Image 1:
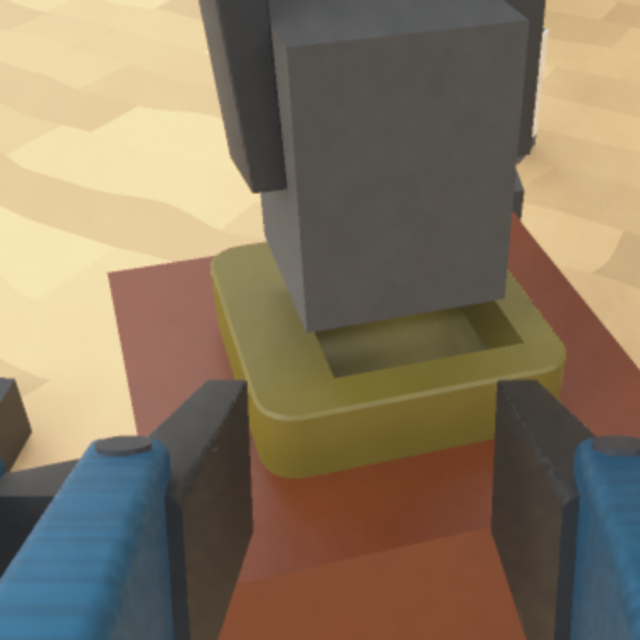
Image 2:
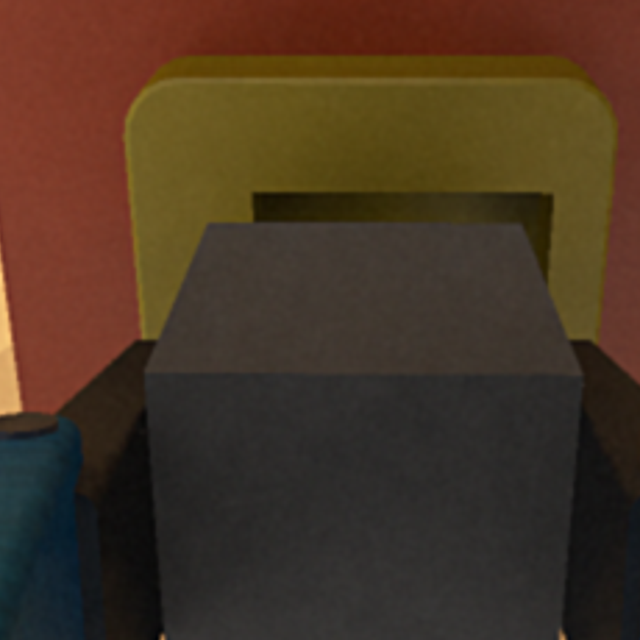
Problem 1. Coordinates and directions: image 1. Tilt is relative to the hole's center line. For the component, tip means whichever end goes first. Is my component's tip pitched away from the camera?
No.
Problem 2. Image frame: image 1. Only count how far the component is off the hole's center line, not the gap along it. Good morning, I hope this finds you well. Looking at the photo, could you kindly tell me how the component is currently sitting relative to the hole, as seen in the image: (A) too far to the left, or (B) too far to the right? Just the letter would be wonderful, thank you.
A
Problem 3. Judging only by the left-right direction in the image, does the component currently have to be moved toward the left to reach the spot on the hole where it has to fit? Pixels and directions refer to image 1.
No
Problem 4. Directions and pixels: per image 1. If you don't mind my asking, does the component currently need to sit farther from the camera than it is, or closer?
farther
